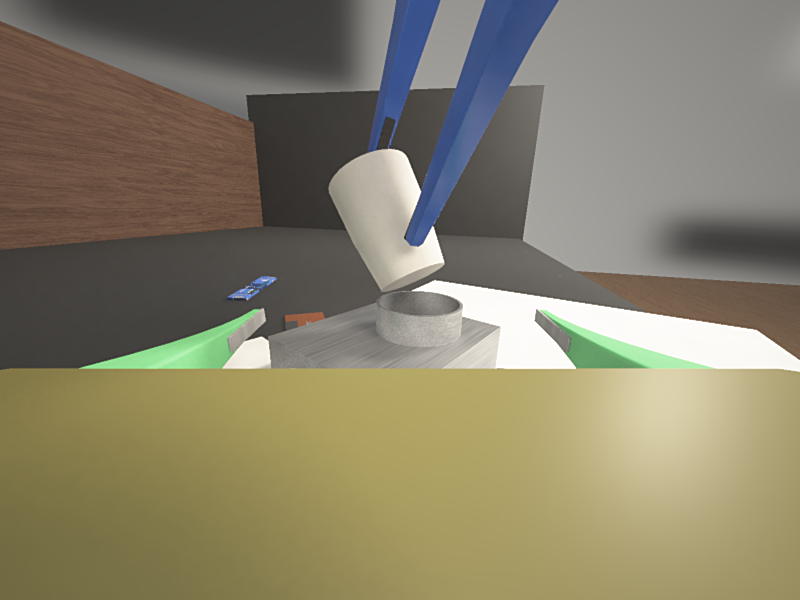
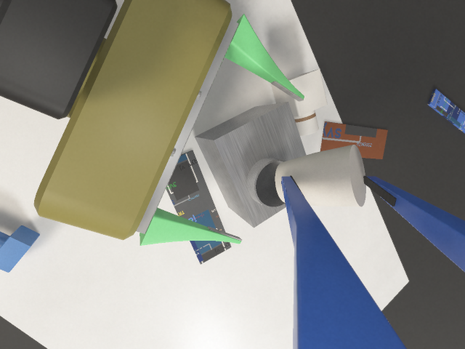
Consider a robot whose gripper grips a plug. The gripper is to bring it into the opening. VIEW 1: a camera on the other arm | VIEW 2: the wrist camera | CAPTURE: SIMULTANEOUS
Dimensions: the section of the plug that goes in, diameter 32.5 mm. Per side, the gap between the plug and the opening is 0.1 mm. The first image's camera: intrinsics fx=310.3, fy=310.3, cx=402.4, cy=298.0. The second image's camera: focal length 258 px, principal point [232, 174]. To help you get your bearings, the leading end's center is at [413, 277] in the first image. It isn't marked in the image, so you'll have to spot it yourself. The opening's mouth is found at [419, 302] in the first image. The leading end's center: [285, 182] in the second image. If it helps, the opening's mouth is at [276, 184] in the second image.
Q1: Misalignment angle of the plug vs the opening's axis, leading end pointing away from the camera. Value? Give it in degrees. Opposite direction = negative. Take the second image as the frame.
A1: -24

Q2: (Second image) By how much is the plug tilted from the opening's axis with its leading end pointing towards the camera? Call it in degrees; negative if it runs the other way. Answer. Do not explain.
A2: +24

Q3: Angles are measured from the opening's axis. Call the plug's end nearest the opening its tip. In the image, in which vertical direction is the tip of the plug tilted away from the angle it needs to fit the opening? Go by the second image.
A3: Down

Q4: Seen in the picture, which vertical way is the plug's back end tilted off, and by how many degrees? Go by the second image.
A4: Up, 24°

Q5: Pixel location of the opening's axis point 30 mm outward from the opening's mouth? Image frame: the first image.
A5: [423, 226]

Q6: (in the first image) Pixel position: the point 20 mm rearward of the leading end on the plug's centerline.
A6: [392, 232]

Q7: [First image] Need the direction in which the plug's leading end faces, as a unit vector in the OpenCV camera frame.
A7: [0.40, 0.91, -0.09]

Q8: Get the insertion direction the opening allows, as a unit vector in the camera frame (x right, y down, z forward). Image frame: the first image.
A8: [-0.03, 0.96, 0.29]

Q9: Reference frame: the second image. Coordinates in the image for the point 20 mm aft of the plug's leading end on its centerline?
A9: [314, 179]

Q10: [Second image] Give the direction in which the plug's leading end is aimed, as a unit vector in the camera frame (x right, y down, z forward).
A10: [-0.78, 0.11, 0.62]

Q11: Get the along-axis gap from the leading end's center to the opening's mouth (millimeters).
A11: 10.4

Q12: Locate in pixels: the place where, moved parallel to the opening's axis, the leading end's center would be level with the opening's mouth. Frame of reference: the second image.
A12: [276, 179]

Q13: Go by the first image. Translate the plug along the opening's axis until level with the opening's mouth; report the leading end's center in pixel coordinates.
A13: [412, 303]
